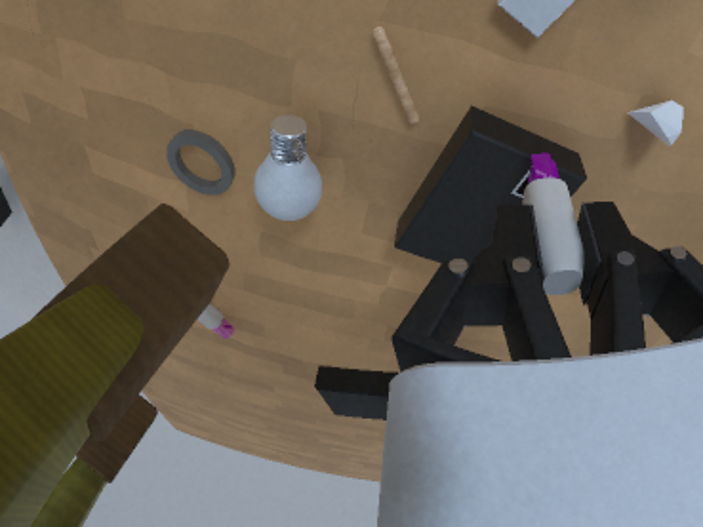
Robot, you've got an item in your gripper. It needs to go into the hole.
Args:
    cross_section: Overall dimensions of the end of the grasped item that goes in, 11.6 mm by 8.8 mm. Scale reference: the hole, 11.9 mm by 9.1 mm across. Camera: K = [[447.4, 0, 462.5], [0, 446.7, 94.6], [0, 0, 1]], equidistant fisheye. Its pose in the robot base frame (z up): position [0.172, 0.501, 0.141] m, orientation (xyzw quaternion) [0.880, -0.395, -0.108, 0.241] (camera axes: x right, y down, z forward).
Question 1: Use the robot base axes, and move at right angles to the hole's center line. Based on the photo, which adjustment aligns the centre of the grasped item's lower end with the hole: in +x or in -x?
-x
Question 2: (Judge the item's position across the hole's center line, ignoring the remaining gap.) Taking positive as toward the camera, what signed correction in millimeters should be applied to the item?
-11 mm
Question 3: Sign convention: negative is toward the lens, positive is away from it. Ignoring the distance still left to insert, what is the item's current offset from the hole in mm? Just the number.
-11
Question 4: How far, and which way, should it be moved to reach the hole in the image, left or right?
4 mm left
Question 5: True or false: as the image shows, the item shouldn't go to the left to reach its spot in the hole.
False
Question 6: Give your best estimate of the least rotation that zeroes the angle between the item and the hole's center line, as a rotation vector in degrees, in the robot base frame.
[0, 0, 0]
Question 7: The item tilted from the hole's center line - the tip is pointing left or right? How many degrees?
0°
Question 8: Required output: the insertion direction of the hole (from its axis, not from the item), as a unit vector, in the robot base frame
[0.00, 0.00, -1.00]
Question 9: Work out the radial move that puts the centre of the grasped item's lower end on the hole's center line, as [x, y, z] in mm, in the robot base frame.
[-9.4, -6.3, 0.0]
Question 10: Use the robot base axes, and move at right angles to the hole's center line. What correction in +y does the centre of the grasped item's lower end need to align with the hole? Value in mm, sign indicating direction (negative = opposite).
-6
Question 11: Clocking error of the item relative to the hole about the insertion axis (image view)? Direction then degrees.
CCW 28 deg
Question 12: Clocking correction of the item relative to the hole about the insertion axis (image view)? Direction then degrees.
CW 28 deg
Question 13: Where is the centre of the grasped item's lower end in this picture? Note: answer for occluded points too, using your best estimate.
(539, 165)
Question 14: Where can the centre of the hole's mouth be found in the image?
(531, 184)
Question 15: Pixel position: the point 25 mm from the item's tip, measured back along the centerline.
(549, 216)
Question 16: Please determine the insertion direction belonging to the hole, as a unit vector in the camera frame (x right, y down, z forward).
[0.00, -0.51, 0.86]
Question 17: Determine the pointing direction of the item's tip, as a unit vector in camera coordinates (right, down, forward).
[0.00, -0.51, 0.86]
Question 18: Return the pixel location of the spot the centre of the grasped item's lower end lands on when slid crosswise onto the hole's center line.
(531, 189)
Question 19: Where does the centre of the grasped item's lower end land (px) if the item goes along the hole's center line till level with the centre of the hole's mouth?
(538, 161)
